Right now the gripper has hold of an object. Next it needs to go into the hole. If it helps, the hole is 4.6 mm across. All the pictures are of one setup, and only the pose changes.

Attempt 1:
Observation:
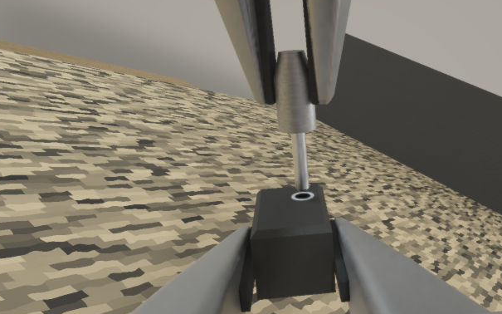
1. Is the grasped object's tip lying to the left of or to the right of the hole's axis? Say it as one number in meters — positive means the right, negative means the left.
0.000
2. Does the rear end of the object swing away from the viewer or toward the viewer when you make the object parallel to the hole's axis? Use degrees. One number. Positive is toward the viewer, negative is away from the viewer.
0.0
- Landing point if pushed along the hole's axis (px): (303, 196)
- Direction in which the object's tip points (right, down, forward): [0.06, 0.94, 0.32]

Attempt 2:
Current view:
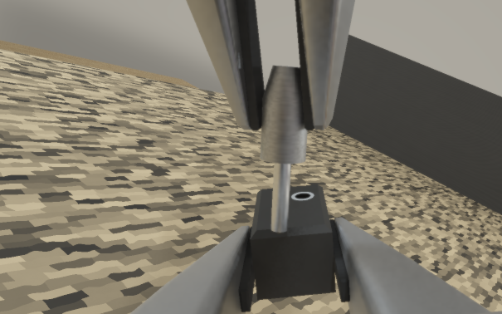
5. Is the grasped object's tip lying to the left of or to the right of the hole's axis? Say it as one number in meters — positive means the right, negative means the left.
-0.007
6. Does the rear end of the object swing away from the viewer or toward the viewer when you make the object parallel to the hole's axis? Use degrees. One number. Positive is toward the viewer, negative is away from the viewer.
4.8
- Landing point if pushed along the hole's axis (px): (279, 235)
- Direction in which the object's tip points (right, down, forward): [-0.07, 0.97, 0.23]

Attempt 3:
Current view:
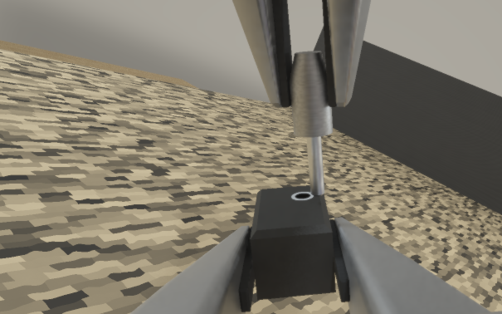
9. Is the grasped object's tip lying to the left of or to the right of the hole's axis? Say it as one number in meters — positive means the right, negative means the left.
0.004
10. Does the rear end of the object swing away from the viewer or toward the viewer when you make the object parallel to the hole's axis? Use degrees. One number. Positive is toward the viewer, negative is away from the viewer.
0.0
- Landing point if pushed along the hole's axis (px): (318, 200)
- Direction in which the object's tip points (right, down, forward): [0.06, 0.94, 0.32]

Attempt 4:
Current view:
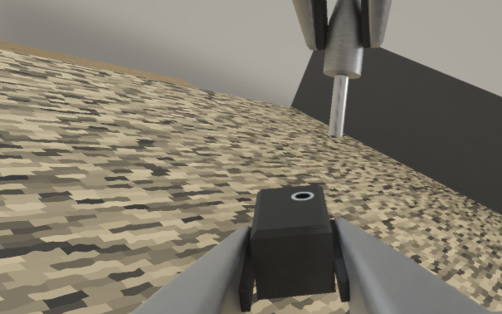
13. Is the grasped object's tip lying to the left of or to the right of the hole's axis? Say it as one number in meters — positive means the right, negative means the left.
0.010
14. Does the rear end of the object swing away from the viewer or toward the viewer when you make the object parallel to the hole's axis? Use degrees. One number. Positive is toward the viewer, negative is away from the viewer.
19.3
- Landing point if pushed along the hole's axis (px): (338, 194)
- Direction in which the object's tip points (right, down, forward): [-0.11, 0.99, -0.01]

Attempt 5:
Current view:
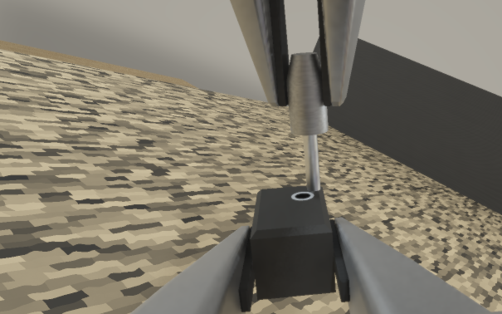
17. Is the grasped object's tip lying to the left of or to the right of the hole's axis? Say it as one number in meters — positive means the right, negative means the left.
0.003
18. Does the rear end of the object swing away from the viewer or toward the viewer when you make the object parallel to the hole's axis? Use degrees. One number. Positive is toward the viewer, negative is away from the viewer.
0.0
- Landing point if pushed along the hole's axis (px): (314, 194)
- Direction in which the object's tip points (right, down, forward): [0.06, 0.94, 0.32]

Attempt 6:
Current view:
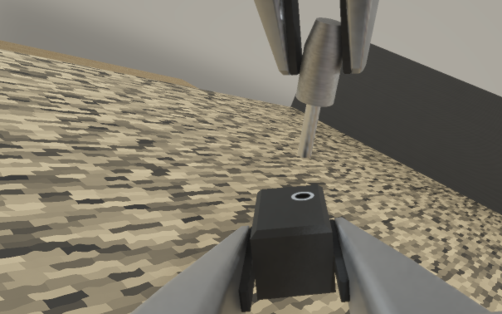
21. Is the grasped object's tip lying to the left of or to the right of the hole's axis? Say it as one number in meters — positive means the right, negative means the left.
0.001
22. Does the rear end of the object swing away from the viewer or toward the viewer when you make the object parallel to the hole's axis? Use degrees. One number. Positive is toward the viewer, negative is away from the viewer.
-11.6
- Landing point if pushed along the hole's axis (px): (306, 191)
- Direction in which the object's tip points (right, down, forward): [-0.19, 0.86, 0.48]

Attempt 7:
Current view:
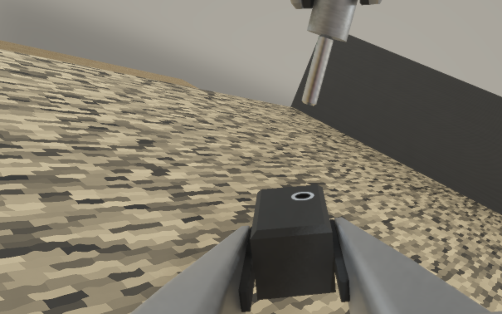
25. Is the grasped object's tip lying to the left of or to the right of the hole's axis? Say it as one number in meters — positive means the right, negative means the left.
0.004
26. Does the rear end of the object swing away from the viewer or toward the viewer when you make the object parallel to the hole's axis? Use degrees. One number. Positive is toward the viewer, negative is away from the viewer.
5.4
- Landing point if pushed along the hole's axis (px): (315, 201)
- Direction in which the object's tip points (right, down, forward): [-0.27, 0.94, 0.21]

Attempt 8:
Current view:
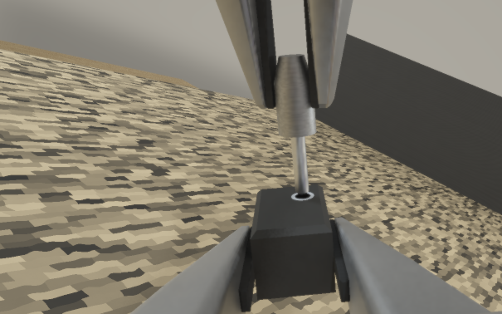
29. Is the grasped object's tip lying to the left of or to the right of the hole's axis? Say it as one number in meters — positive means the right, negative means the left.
0.000
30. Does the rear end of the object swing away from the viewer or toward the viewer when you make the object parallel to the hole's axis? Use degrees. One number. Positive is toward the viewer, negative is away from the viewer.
0.0
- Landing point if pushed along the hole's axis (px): (302, 196)
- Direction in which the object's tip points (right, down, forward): [0.06, 0.94, 0.32]
